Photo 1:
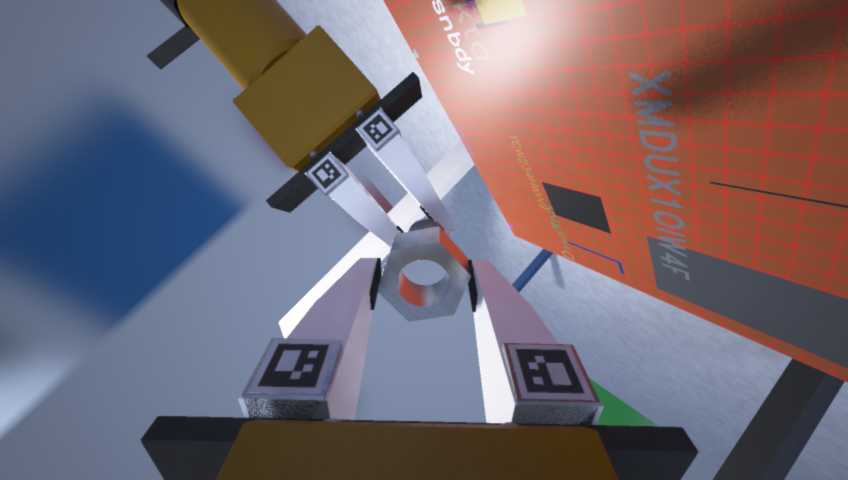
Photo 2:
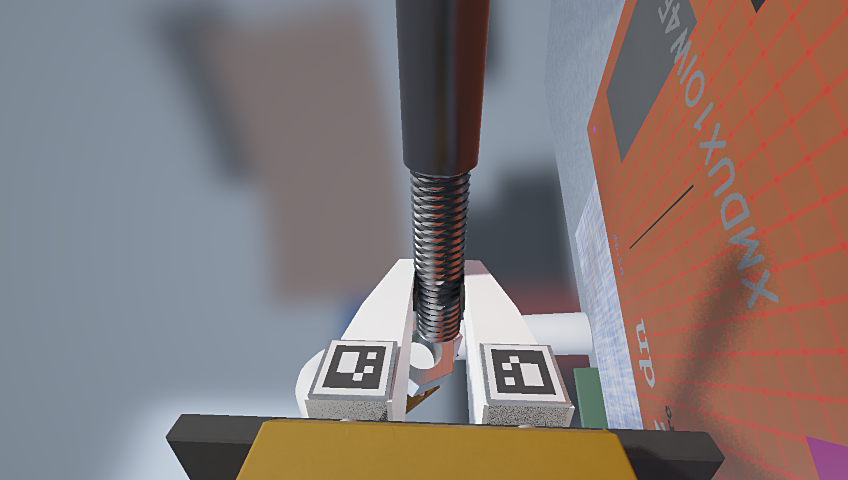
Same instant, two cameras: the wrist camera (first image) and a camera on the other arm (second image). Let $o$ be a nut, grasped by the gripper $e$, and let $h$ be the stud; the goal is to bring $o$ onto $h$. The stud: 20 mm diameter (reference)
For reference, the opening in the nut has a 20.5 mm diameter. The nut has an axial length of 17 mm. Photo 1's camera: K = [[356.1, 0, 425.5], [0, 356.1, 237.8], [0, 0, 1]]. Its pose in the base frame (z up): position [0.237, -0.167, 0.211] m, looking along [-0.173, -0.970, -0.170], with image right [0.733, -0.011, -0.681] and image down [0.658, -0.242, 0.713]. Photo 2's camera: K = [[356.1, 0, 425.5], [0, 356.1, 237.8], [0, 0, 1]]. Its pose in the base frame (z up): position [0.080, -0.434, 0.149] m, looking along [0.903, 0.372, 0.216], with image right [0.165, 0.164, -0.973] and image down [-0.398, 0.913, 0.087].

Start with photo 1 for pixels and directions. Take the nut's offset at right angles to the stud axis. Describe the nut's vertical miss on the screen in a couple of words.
Too far down

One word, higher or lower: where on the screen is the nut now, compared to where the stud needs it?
lower

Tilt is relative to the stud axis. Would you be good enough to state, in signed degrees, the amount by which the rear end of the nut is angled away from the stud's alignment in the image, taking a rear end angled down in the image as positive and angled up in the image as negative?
+21°
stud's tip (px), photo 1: (426,237)
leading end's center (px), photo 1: (424,264)
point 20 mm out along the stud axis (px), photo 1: (426,238)
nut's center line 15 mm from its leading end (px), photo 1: (423,281)
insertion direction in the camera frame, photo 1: [0.00, -0.02, 1.00]
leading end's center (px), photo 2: (422,348)
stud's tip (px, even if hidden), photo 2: (438,327)
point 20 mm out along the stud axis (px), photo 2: (437,356)
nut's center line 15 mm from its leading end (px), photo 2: (416,359)
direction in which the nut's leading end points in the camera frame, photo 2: [0.23, -0.62, -0.75]
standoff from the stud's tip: 24.6 mm
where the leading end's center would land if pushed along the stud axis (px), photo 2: (421,314)
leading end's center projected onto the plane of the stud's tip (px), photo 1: (424,259)
